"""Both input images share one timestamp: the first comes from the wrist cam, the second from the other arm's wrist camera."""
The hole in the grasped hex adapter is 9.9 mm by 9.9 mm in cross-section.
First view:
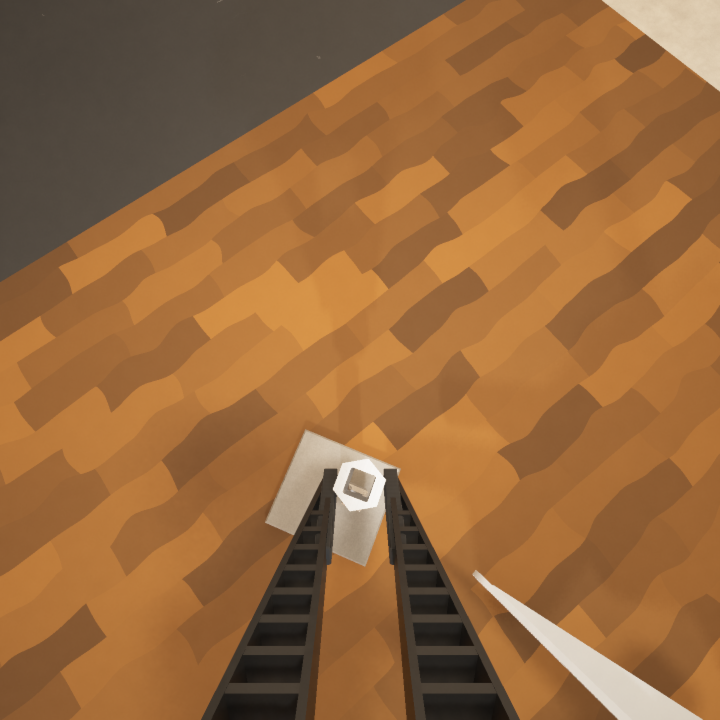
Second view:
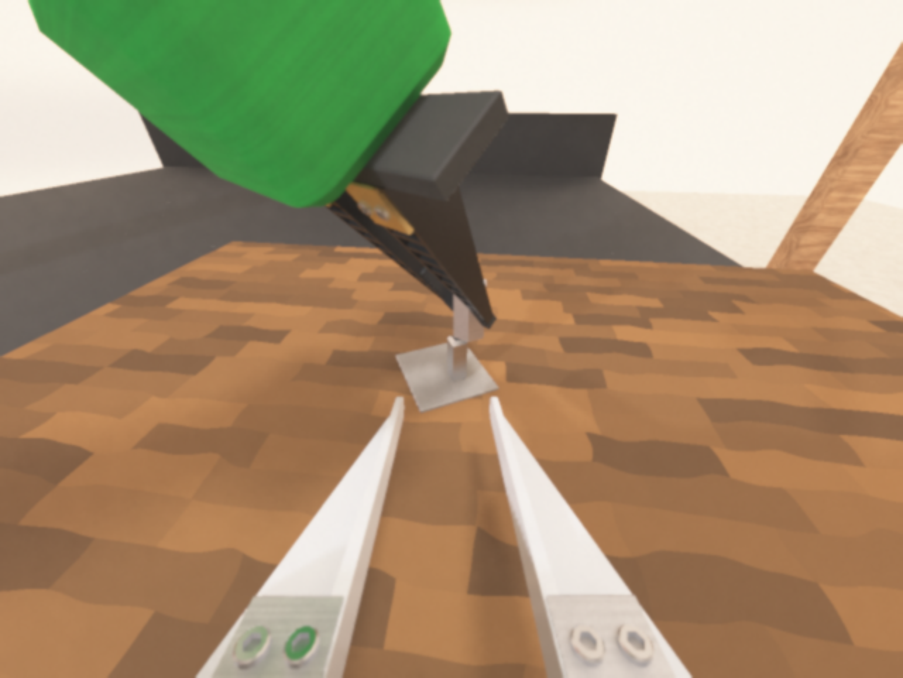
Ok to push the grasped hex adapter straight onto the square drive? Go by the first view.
Not yet. Tilt the grasped hex adapter's rear end 2° right, pivoting on its leading end. Shift the grasped hex adapter 3 mm left and 6 mm down in the image. Then slide it straight on.
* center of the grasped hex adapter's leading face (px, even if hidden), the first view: [361, 482]
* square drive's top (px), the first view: [354, 497]
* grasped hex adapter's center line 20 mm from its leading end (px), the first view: [360, 483]
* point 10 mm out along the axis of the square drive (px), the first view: [354, 499]
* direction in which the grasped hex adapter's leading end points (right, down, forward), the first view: [0.03, 0.27, 0.96]
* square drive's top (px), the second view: [457, 337]
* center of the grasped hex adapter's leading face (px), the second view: [469, 333]
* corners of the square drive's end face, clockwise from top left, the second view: [448, 335], [460, 332], [466, 339], [454, 342]
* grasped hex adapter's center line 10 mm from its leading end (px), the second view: [469, 318]
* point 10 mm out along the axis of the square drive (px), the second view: [457, 323]
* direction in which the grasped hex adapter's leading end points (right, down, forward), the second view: [0.01, 0.84, 0.55]
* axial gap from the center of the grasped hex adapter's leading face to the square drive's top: 2 mm
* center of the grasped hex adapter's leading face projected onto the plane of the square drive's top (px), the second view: [468, 335]
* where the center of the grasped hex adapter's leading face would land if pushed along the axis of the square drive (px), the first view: [361, 482]

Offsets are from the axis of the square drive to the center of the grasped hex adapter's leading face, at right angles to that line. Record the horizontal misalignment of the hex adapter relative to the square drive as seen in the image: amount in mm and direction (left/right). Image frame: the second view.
7 mm right

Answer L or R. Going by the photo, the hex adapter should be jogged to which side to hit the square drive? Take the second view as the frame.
L
